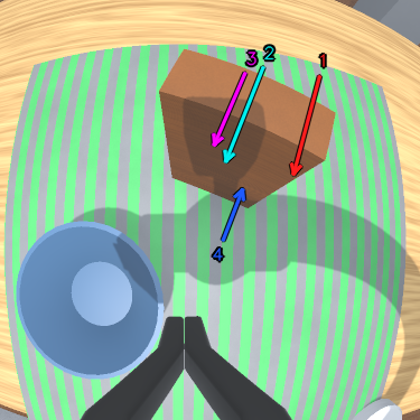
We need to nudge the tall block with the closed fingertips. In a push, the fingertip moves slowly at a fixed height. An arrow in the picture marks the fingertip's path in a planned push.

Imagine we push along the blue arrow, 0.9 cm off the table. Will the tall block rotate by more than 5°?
Yes.
